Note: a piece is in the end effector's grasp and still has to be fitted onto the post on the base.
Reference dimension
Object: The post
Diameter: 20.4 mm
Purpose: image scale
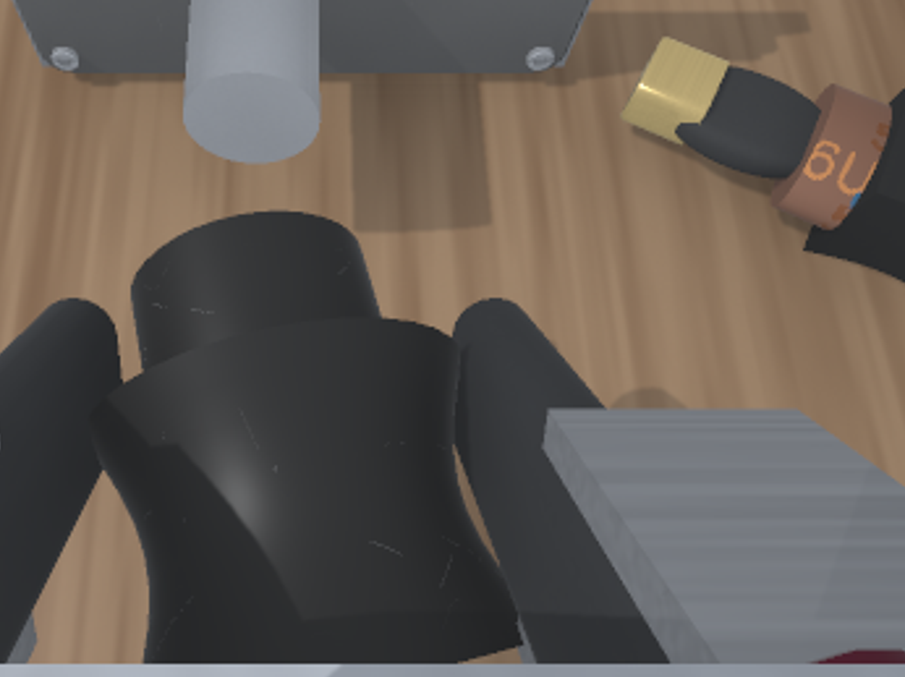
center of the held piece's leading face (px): [248, 280]
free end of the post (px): [251, 121]
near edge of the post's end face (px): [253, 72]
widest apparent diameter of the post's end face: 137 px
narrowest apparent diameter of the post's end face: 90 px
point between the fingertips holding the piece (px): [285, 370]
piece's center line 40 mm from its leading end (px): [317, 580]
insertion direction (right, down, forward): [0.00, -0.94, 0.33]
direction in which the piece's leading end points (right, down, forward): [-0.23, -0.90, 0.37]
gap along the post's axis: 27.8 mm
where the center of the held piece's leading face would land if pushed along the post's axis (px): [253, 110]
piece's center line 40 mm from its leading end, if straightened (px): [239, 590]
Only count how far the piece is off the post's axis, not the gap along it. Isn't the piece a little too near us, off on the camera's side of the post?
Yes
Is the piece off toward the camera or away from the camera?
toward the camera
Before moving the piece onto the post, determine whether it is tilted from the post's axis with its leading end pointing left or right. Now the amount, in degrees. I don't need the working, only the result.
left, 12.7 degrees
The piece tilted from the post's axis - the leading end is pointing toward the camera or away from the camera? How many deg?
away, 3.7 degrees
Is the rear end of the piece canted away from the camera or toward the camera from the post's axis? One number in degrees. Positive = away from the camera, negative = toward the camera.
-3.7
